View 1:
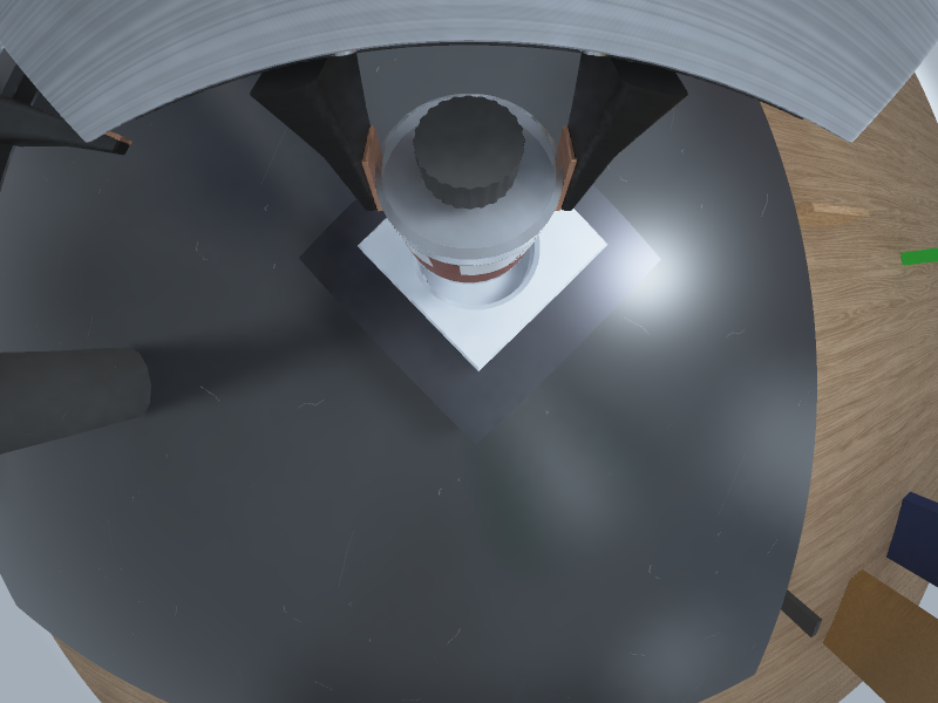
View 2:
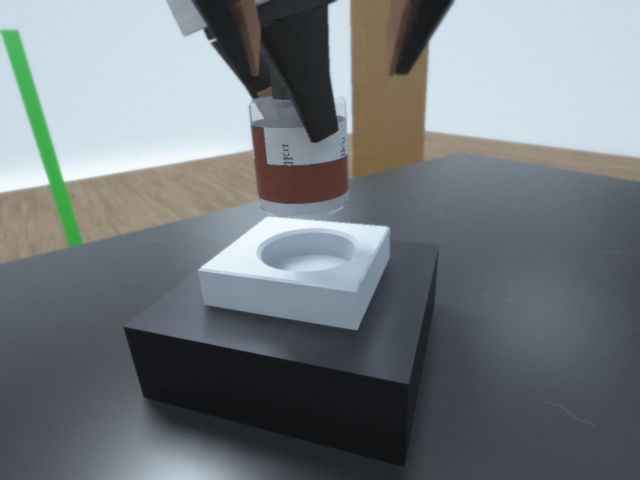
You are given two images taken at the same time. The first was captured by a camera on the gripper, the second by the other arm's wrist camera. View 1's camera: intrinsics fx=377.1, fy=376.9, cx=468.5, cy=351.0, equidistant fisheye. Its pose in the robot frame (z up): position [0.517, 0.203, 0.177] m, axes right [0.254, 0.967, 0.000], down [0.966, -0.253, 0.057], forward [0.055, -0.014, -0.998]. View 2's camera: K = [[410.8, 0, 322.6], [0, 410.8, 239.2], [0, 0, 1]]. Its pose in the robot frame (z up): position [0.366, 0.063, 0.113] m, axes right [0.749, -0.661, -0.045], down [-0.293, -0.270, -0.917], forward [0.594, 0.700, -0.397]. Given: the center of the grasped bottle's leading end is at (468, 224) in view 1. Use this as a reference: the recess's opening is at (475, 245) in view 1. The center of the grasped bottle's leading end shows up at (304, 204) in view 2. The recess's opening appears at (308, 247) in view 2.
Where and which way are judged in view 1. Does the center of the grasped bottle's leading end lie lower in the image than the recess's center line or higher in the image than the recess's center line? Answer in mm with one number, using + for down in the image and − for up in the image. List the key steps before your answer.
Lower end at (468, 224), recess at (475, 245)
Gap along the axis ≈ 24.2 mm
Pushed straight in, it lands at (468, 240)
Its miss has a component of 4.4 px up in the image
Scale that way ≈ 2.37 px/mm
Offset = 4.4 / 2.37 = 1.9 mm
Answer: -1.9
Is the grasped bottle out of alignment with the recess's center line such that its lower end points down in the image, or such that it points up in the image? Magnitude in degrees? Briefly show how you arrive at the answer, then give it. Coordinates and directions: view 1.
Lower end at (468, 224)
50 mm back along its center line: (469, 162)
If it were straight, that would be at (468, 162)
The difference has a component of 0.0 px up in the image
At about 4.01 px/mm, that's 0.0 / 4.01 = 0.0 mm
Its rear end leans asin(0.0 / 50) = 0° that way
Answer: 0°
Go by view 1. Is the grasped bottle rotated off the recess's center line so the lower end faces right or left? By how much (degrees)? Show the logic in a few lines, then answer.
Lower end at (468, 224)
50 mm back along its center line: (469, 162)
If it were straight, that would be at (468, 162)
The difference has a component of 0.1 px right
At about 4.64 px/mm, that's 0.1 / 4.64 = 0.0 mm
Its rear end leans asin(0.0 / 50) = 0° that way
Answer: 0°
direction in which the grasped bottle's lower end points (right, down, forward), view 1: [0.00, -0.06, 1.00]
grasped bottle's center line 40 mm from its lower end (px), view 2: (298, 118)
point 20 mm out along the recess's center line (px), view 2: (306, 210)
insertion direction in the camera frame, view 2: [0.04, 0.92, 0.40]
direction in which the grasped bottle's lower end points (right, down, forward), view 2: [0.05, 0.92, 0.40]
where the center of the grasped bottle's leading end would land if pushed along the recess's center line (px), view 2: (307, 249)
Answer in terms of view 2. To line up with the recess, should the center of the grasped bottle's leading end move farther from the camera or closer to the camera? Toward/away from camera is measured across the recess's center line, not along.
farther
